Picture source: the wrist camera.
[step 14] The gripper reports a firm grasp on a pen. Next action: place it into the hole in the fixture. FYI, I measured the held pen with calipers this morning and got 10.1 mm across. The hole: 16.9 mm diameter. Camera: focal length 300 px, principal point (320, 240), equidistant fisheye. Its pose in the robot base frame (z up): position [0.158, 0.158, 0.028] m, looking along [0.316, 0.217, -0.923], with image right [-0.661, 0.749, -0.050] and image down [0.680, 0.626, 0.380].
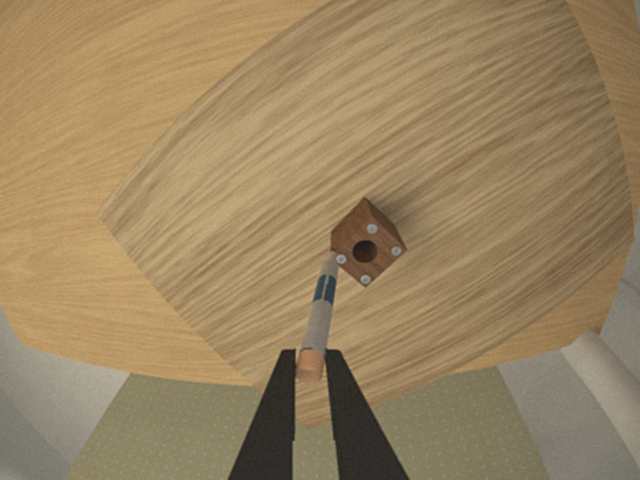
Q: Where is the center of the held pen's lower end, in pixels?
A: (333, 249)

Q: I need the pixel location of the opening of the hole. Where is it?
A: (365, 251)

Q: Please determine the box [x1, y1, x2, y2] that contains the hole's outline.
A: [352, 239, 377, 263]

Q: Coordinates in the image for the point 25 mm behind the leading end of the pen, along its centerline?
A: (329, 268)

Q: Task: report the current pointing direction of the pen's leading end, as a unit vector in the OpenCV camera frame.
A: [0.13, -0.41, 0.90]

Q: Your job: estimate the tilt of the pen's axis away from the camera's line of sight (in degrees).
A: 27

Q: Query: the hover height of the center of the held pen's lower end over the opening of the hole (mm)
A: 1.8

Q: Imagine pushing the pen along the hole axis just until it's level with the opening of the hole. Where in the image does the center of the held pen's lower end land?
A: (333, 247)

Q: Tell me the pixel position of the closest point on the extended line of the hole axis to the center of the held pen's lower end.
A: (365, 252)

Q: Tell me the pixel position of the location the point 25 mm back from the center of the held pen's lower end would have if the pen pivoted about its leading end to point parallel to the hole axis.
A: (333, 266)

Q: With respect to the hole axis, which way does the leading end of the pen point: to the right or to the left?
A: right

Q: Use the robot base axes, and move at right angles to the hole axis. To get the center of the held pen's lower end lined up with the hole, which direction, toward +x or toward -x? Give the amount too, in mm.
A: 12.0 mm -x

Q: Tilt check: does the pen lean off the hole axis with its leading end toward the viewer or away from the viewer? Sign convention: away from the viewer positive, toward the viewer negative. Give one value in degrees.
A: -2

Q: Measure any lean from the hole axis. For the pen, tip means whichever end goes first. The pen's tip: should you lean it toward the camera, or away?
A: away

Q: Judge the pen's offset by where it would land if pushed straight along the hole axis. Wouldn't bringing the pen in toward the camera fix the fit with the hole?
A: No

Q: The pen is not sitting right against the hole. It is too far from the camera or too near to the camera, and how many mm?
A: Too near to the camera, by 4.8 mm.

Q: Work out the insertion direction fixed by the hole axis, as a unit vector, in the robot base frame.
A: [0.00, 0.00, -1.00]

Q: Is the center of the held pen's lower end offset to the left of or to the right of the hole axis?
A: left

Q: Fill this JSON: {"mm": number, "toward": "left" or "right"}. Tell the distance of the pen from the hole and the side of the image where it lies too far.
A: {"mm": 20.2, "toward": "left"}

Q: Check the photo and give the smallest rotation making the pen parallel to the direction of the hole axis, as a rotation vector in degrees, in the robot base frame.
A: [-2, -5, 0]
